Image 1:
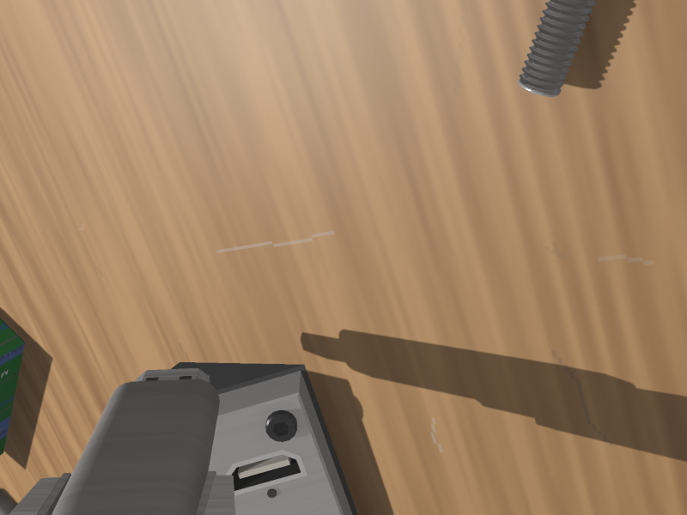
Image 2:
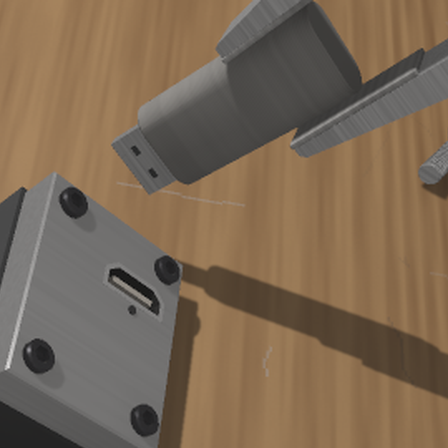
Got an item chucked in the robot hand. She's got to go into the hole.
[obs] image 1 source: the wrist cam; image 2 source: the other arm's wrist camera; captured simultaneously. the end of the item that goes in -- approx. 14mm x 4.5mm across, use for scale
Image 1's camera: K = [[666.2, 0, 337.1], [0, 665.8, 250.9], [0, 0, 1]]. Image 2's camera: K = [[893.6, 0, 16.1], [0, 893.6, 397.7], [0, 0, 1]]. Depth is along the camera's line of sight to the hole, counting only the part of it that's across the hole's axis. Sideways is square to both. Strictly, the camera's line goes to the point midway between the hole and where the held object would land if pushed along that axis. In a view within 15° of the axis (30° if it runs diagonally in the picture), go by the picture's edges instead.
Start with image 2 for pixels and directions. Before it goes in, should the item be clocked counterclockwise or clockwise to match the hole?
counterclockwise
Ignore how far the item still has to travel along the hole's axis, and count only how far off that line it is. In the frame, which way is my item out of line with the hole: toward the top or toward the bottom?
top
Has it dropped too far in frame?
No
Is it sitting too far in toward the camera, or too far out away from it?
Too far out away from it
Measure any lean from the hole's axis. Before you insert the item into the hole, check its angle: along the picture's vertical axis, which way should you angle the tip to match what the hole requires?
Down
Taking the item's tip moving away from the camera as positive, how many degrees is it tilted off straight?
-2.0°
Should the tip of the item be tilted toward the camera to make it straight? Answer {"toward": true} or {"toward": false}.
{"toward": false}
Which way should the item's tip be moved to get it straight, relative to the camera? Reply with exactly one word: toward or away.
away
